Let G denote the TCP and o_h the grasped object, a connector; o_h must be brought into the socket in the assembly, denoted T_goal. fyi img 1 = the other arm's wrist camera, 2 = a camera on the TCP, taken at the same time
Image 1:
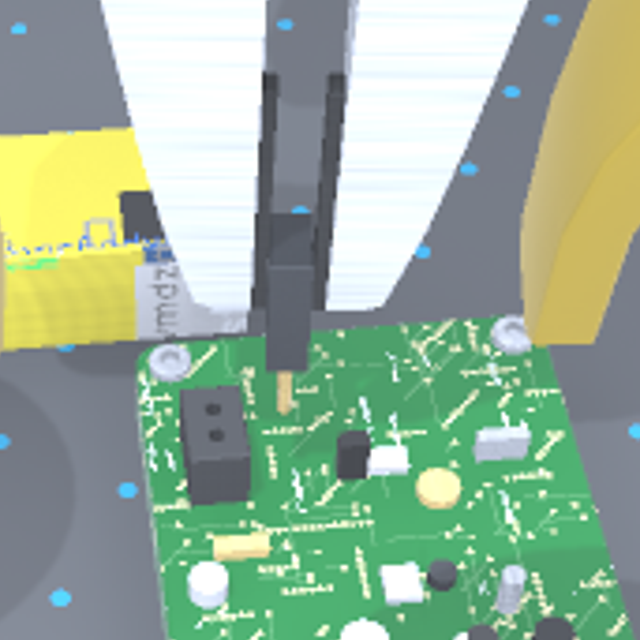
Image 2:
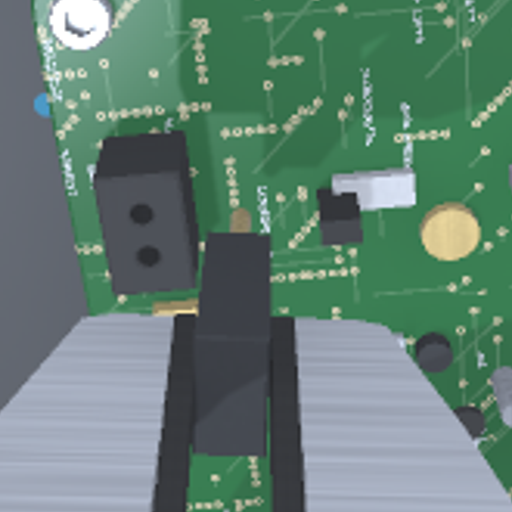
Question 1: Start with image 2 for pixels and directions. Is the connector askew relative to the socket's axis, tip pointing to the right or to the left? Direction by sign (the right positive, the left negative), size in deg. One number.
1

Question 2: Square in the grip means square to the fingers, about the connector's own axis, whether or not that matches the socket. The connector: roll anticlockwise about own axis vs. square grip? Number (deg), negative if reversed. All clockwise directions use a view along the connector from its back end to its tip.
0

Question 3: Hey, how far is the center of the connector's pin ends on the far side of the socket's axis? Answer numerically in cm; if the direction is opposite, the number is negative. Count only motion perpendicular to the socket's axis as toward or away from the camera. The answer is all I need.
-0.3

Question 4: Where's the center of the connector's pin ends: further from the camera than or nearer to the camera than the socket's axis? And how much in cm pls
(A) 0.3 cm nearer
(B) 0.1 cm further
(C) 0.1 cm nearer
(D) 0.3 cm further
A

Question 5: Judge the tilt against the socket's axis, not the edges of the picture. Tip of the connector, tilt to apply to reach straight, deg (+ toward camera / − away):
4°

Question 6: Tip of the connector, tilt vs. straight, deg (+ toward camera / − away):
-4°

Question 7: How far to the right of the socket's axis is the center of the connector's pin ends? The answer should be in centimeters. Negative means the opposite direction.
1.0

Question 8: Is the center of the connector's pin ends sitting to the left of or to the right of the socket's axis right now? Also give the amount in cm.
1.0 cm right
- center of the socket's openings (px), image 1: (215, 420)
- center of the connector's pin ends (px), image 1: (283, 396)
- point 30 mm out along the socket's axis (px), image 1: (219, 279)
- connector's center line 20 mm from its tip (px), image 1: (288, 295)
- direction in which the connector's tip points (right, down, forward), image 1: [0.03, 0.62, 0.78]
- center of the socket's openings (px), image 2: (145, 237)
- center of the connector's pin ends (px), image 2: (240, 239)
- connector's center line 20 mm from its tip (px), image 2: (234, 335)
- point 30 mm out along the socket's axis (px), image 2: (116, 407)
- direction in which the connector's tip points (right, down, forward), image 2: [0.01, -0.38, 0.93]
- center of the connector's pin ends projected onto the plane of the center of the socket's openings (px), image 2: (240, 223)
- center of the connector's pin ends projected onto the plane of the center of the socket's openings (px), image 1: (282, 412)
